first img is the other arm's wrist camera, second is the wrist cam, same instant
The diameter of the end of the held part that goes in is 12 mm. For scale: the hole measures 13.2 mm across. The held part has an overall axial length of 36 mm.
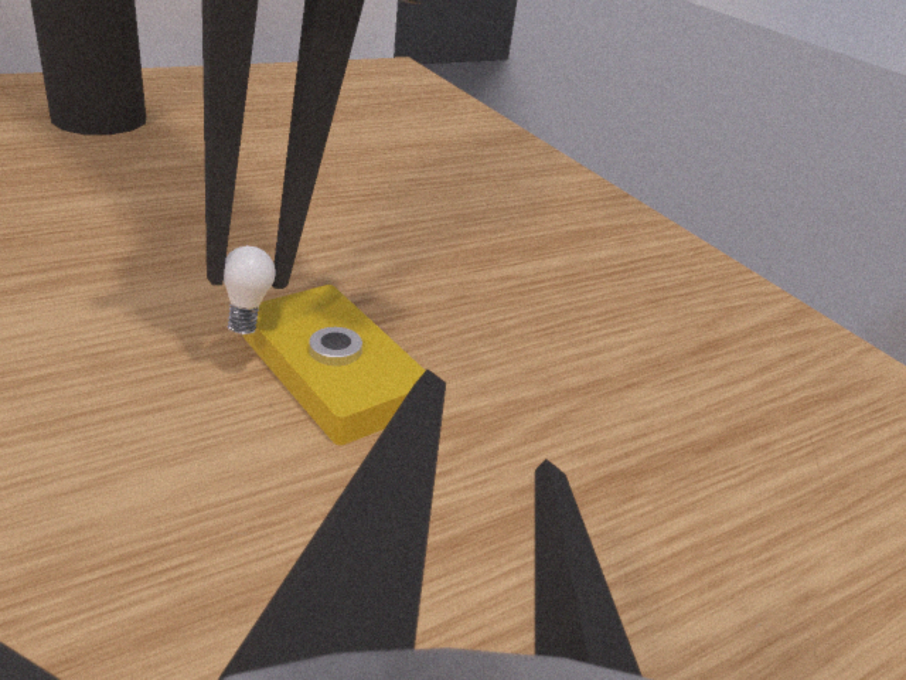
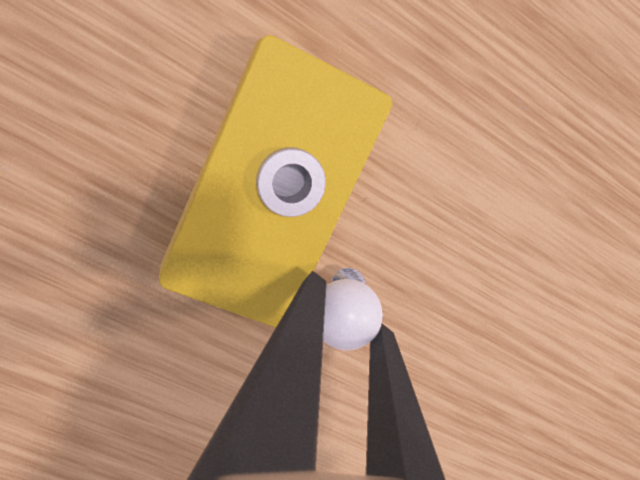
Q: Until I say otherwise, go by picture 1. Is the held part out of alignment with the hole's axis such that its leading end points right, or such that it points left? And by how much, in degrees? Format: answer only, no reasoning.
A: left, 8°
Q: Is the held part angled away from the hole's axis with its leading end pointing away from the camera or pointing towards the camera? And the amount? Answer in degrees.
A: towards, 14°
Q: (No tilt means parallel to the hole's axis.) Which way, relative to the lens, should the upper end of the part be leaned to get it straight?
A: Toward the lens
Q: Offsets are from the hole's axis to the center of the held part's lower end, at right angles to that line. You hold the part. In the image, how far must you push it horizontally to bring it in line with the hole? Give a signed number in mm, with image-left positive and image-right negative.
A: -39.3 mm
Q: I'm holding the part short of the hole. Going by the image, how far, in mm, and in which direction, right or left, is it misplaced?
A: 39.3 mm, left
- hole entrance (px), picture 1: [335, 340]
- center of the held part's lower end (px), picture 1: [241, 329]
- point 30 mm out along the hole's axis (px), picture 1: [338, 280]
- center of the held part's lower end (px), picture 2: [348, 282]
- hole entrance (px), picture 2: [292, 183]
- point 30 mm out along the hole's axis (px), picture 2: [310, 202]
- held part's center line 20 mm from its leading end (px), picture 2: [347, 307]
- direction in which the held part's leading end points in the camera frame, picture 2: [0.06, -0.31, 0.95]
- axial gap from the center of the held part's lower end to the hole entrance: 1.7 mm
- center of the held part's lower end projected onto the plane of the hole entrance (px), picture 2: [347, 281]
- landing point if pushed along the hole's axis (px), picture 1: [241, 332]
